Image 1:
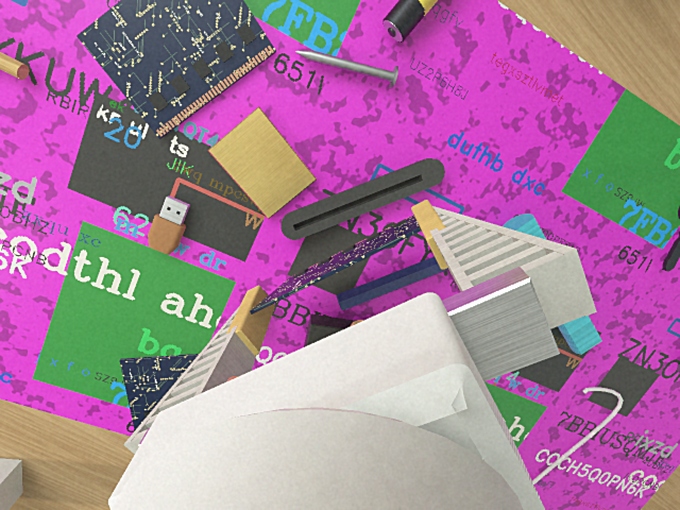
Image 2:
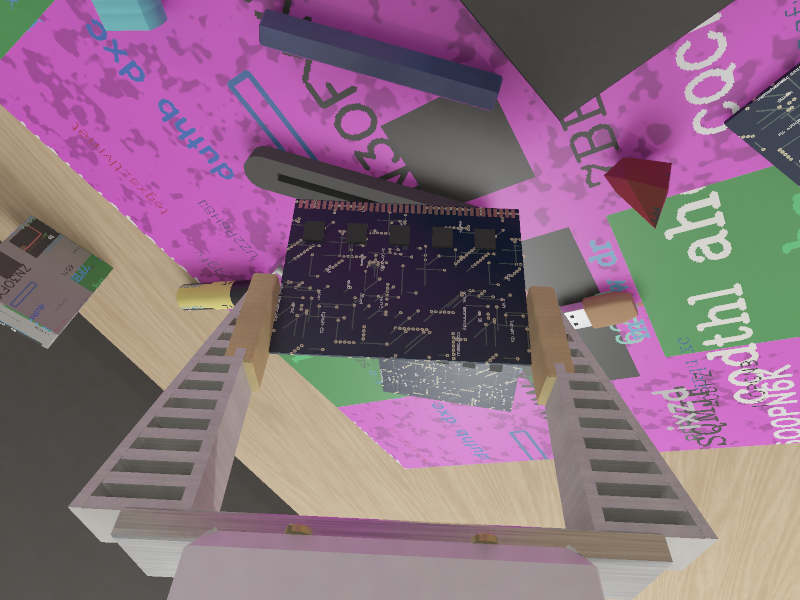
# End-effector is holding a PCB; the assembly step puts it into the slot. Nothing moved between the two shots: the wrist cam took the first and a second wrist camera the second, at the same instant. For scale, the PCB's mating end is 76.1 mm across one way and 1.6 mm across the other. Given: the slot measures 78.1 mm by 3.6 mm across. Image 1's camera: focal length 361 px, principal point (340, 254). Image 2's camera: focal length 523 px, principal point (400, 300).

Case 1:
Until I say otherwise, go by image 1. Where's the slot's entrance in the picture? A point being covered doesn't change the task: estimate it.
(357, 202)
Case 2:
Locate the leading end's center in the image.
(349, 248)
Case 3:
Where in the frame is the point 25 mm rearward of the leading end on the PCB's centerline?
(342, 257)
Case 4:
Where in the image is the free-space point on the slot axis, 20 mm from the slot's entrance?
(363, 208)
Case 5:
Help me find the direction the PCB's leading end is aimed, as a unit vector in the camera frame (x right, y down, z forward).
[0.16, -0.19, 0.97]
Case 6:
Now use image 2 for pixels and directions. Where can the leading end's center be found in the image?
(407, 205)
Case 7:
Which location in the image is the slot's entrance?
(373, 204)
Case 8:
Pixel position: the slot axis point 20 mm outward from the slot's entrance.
(359, 237)
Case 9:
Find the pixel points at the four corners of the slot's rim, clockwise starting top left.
(277, 173), (470, 228), (468, 235), (277, 180)
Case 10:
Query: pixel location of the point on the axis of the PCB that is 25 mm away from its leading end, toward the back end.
(404, 266)
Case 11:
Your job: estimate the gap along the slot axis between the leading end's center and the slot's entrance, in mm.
17.0
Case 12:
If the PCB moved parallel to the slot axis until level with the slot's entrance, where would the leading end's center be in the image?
(416, 176)
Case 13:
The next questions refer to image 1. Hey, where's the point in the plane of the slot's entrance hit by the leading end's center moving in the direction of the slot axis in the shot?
(346, 240)
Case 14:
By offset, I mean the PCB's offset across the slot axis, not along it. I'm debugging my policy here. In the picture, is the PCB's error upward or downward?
Downward
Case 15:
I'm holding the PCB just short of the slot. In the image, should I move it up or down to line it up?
up
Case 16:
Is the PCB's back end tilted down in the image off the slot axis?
no
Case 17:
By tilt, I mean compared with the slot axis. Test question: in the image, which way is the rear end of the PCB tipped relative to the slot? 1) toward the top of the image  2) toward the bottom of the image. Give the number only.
1
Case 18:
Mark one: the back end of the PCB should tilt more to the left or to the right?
right
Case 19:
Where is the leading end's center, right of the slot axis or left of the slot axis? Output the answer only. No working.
left
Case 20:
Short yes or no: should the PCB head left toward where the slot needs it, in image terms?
No
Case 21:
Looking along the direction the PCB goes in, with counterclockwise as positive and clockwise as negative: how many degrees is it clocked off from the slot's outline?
8°
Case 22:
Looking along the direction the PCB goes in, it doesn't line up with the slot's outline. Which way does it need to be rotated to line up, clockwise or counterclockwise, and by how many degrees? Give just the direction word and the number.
clockwise 8
